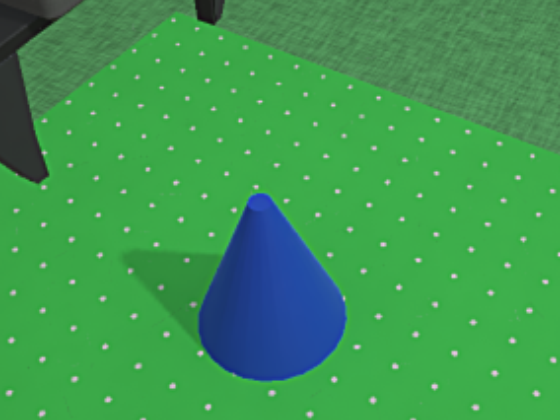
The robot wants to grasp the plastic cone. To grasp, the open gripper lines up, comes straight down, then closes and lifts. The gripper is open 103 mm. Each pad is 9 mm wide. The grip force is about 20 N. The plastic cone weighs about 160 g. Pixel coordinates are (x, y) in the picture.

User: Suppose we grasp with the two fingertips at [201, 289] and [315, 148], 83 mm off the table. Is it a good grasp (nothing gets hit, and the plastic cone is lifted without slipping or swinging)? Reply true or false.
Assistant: true
